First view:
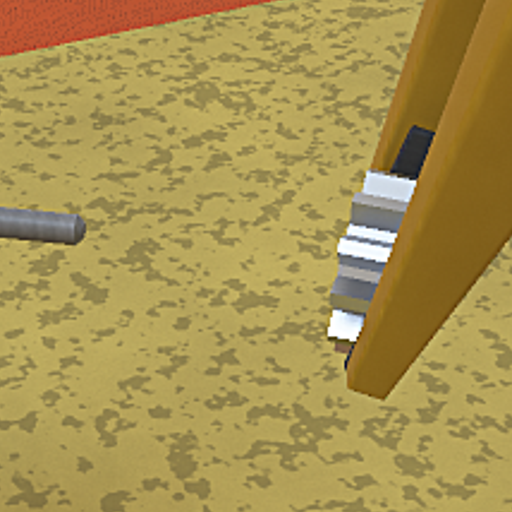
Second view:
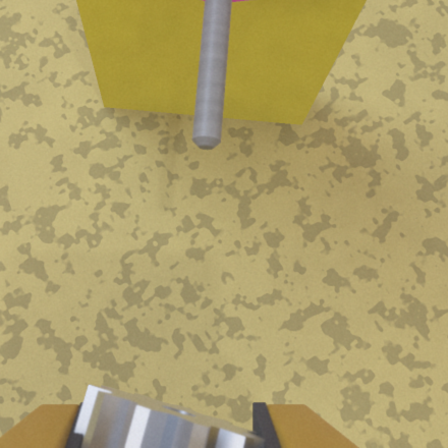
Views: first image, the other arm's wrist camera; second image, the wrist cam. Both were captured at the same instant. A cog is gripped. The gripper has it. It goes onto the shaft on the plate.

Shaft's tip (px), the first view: (84, 230)
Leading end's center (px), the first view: (354, 259)
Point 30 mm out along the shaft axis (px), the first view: (270, 249)
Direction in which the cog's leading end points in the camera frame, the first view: [-0.90, -0.21, 0.38]
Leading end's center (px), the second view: (178, 411)
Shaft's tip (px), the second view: (205, 147)
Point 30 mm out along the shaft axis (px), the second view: (190, 324)
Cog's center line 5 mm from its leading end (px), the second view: (169, 445)
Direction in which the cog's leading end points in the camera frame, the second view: [0.27, -0.92, 0.29]
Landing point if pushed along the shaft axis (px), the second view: (201, 147)
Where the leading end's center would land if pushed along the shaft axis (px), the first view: (83, 232)
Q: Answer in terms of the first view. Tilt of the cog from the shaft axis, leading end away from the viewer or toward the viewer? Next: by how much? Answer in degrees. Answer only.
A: Away, 8 deg
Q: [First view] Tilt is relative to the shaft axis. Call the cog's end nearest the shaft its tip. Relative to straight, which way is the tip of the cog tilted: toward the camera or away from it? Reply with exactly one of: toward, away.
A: away
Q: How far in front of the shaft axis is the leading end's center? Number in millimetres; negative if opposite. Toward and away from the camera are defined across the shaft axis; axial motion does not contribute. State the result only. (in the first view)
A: 0.6
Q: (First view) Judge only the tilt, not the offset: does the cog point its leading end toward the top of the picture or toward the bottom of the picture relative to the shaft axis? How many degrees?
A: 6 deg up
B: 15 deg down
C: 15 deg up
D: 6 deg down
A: A
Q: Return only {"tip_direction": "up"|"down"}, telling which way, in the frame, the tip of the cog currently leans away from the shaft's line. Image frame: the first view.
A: {"tip_direction": "up"}
